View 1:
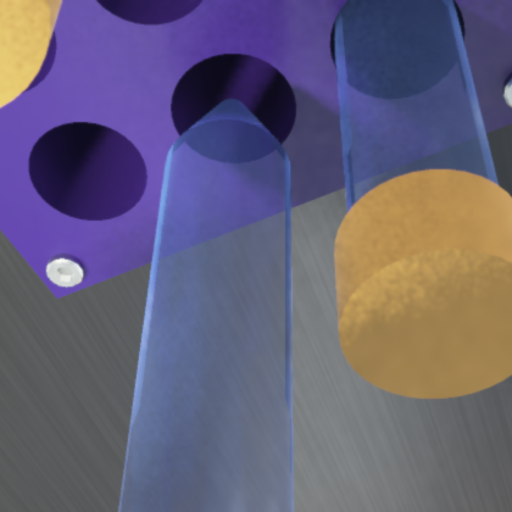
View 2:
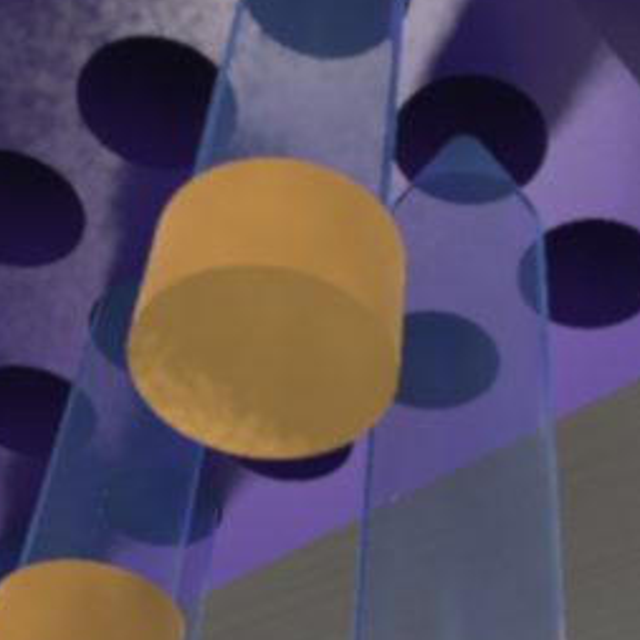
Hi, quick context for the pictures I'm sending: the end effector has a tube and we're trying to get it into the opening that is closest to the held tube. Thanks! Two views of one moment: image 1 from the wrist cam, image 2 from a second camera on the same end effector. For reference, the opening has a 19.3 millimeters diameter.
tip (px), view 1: [231, 111]
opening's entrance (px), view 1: [233, 110]
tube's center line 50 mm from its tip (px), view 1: [217, 341]
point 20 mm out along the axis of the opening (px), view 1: [229, 188]
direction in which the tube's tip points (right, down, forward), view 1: [0.04, -0.71, 0.70]
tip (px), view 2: [463, 151]
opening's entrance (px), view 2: [469, 142]
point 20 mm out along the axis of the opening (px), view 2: [467, 247]
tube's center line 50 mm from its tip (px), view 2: [460, 464]
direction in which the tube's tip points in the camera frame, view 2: [0.02, -0.68, 0.73]
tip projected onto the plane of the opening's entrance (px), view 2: [464, 144]
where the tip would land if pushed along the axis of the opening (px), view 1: [231, 106]

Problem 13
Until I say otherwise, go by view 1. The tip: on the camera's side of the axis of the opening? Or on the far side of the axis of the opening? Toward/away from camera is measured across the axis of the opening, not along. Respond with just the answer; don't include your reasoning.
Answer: camera's side

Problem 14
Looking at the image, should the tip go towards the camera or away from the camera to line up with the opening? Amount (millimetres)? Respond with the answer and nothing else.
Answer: away, 0.6 mm

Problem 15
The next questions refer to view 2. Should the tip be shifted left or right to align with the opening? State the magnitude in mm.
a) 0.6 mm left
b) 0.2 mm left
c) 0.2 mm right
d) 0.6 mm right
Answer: d
